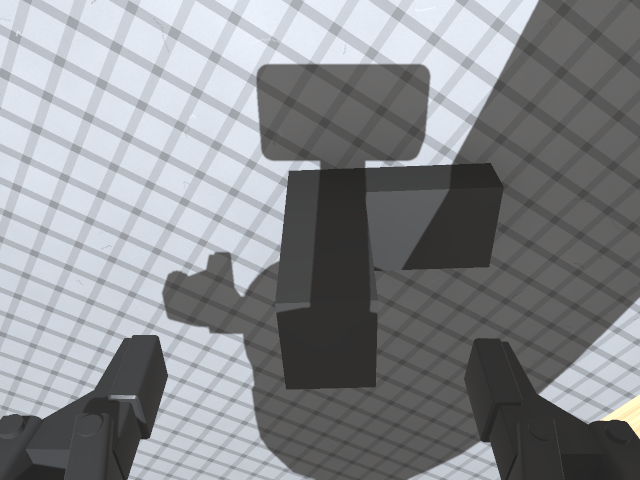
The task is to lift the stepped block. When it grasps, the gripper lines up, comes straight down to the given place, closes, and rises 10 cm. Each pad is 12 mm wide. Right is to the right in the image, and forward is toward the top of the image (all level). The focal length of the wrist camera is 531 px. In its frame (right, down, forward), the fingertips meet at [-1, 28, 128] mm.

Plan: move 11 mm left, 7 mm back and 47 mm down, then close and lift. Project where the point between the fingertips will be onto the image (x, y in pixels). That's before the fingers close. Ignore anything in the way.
[281, 260]

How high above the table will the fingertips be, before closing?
42 mm

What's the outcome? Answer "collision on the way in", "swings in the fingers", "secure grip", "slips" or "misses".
secure grip
